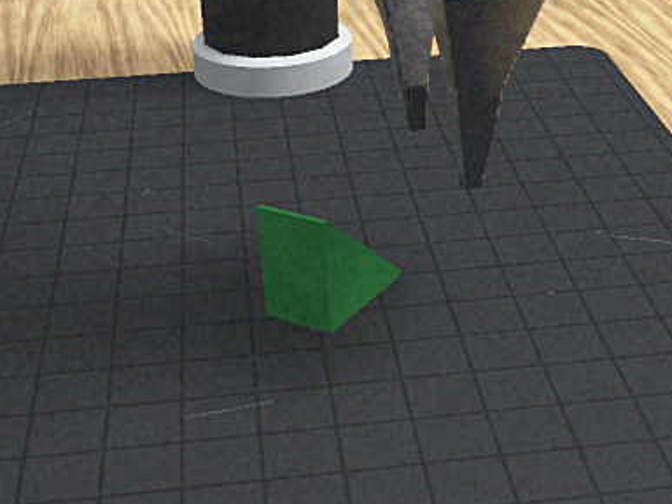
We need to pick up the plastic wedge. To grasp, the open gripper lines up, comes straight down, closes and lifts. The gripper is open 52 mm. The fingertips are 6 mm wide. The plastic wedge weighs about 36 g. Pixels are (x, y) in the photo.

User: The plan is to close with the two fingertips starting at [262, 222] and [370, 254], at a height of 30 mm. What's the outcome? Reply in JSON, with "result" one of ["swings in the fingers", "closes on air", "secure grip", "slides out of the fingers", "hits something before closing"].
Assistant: {"result": "secure grip"}
